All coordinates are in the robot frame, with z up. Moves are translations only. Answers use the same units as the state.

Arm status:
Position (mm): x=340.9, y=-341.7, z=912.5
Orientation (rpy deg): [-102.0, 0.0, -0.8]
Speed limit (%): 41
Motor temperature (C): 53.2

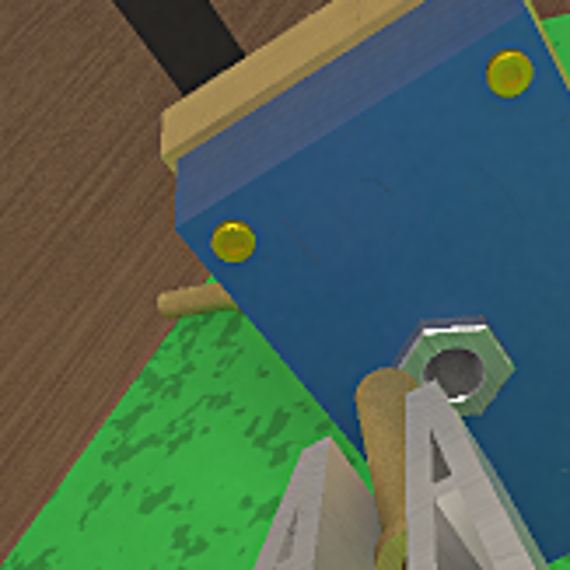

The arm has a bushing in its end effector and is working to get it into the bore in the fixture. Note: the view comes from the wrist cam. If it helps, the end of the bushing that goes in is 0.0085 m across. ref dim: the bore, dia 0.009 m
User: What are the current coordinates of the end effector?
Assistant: x=340.9, y=-341.7, z=912.5
